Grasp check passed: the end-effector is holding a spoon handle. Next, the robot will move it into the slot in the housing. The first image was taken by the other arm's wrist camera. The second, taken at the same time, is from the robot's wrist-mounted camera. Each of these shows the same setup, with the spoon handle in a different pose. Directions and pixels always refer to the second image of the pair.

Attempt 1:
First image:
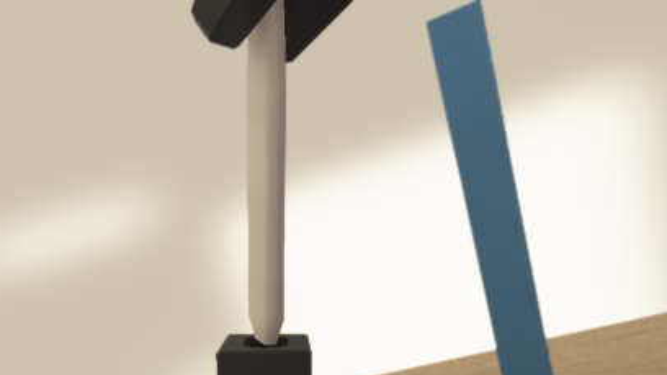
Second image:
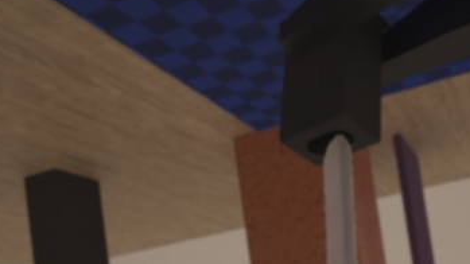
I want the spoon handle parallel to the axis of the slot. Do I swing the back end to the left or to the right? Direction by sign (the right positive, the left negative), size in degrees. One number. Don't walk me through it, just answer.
-4

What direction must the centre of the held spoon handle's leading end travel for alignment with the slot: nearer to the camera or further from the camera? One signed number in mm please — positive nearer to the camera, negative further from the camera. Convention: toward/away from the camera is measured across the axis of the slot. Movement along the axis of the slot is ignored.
-1
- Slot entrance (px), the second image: (329, 143)
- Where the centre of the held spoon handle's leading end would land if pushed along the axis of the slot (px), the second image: (336, 140)

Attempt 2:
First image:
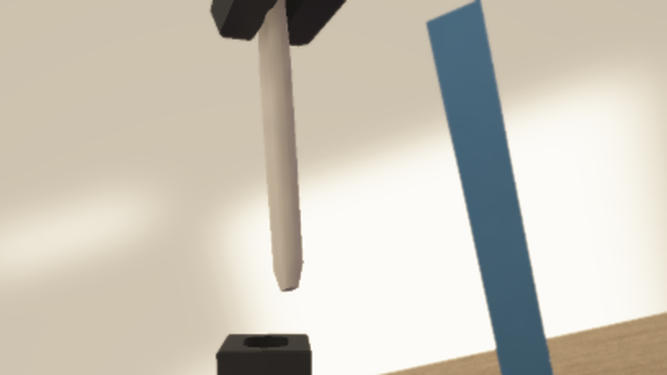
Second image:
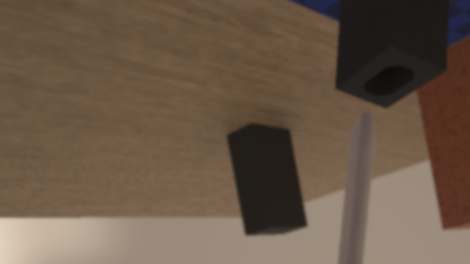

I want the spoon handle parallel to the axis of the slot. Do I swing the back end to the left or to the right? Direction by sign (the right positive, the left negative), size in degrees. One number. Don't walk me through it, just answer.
3

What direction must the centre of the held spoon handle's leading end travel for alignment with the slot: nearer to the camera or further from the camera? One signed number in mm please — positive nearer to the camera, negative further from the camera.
0
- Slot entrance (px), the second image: (388, 81)
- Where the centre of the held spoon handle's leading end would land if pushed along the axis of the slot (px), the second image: (366, 81)

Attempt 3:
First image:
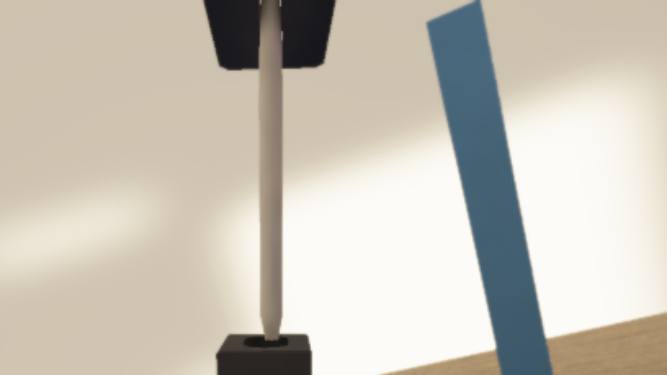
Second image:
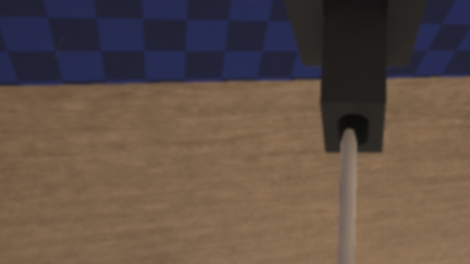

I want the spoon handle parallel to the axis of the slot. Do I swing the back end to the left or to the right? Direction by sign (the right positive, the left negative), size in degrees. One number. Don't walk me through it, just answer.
0

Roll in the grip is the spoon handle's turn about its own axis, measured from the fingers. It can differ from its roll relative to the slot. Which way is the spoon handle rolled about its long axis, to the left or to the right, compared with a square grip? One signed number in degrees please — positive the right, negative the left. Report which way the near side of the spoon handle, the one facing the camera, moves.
0

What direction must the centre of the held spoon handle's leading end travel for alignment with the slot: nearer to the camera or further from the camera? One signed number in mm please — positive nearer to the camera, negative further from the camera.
2
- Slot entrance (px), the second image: (353, 130)
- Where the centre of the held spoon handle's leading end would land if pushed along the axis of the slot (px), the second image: (349, 134)

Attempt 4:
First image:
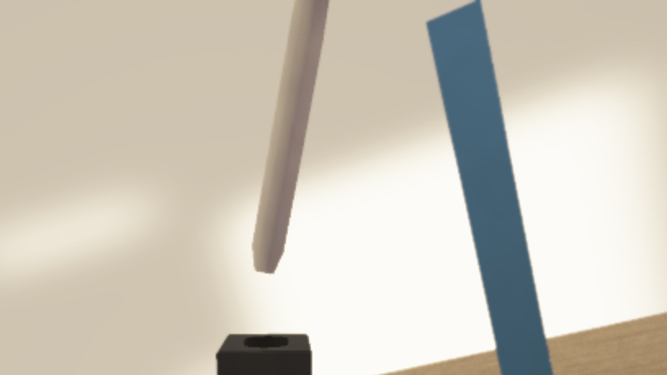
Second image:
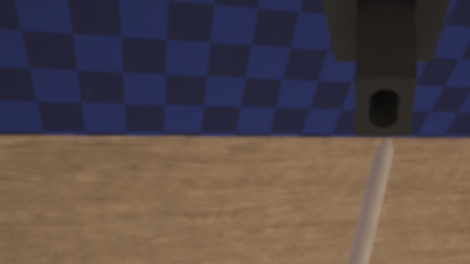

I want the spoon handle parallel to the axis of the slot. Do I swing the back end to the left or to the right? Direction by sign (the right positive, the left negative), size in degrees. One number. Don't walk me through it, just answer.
11

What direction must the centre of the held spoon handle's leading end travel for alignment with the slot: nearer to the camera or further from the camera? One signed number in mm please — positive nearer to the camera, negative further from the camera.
0
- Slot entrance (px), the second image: (384, 109)
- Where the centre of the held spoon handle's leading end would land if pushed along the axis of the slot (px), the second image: (385, 109)

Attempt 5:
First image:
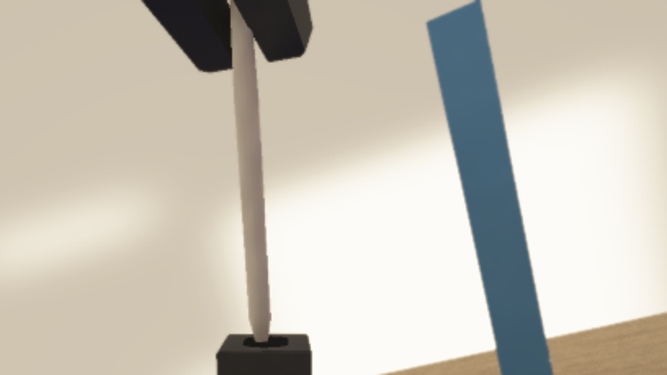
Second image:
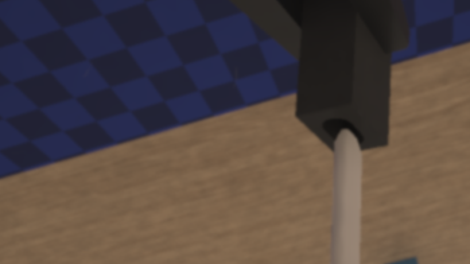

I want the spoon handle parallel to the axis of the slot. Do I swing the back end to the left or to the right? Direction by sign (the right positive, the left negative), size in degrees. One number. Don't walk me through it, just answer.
-1

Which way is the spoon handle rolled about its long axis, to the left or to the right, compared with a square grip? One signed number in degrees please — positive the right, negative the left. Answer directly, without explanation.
-27

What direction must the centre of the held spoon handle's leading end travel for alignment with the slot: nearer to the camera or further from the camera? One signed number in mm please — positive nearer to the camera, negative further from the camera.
1
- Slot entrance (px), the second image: (343, 132)
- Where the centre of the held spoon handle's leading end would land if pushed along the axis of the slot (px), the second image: (348, 134)

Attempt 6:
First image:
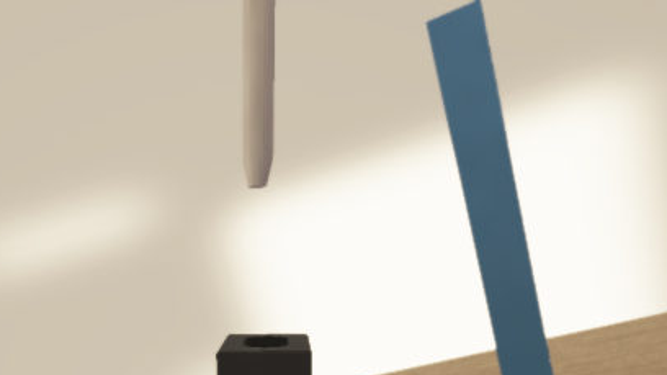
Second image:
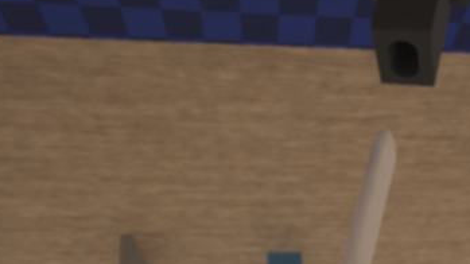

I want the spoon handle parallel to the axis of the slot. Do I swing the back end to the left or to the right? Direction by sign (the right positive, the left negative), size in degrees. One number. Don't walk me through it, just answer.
1

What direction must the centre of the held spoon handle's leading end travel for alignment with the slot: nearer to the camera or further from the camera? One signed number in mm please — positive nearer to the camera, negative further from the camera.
-4
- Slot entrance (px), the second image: (403, 59)
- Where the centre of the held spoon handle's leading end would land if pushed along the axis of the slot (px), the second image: (407, 51)
